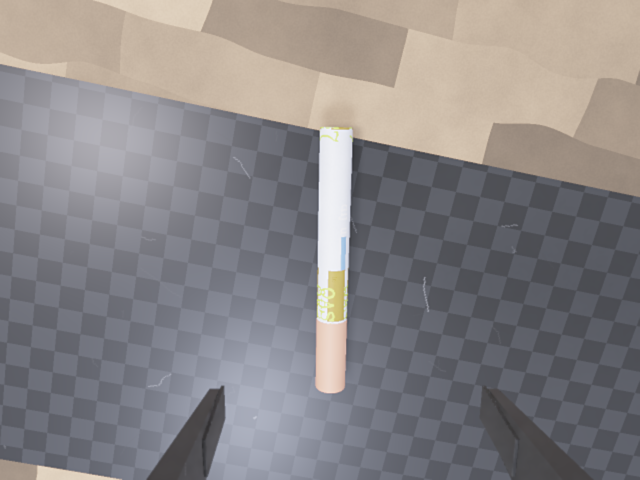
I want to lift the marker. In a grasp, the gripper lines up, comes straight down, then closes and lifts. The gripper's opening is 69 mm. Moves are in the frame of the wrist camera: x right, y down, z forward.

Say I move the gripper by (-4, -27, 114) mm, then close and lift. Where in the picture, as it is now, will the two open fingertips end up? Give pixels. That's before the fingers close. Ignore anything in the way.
(260, 273) and (399, 273)

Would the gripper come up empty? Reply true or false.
true
